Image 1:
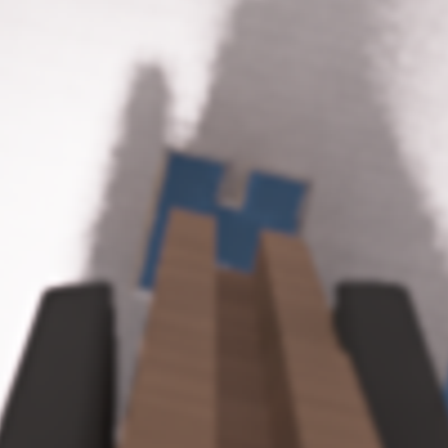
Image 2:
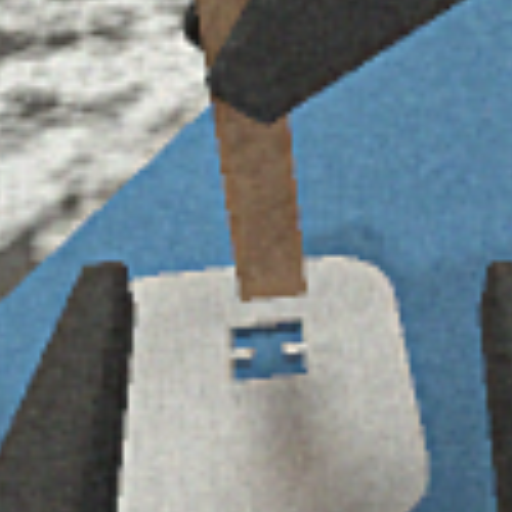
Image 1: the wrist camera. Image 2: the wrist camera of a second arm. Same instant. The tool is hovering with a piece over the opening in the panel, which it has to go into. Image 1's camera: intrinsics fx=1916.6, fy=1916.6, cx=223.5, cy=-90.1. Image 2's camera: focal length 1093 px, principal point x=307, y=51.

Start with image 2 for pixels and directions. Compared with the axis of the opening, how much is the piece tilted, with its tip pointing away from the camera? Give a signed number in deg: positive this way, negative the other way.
0.0
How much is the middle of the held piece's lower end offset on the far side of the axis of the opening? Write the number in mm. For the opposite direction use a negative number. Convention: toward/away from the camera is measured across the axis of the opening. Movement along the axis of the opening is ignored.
1
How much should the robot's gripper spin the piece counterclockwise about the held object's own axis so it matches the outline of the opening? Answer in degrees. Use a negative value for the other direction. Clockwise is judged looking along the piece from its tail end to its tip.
0.0
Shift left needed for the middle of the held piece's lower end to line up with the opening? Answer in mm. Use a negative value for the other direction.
2
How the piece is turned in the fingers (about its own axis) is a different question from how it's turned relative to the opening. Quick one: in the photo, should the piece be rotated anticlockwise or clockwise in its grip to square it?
It should be rotated anticlockwise in its grip.
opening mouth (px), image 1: x=222, y=236
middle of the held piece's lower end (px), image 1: x=223, y=291
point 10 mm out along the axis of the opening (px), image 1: x=222, y=251
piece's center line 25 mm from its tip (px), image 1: x=224, y=350
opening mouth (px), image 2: x=267, y=348
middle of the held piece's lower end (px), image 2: x=272, y=275
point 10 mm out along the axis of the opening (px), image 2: x=261, y=304
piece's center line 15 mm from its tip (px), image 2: x=263, y=203
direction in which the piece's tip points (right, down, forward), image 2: [0.08, 0.86, 0.50]
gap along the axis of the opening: 16 mm
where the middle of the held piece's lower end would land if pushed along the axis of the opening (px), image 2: x=280, y=344
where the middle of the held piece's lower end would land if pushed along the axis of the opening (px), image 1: x=223, y=264
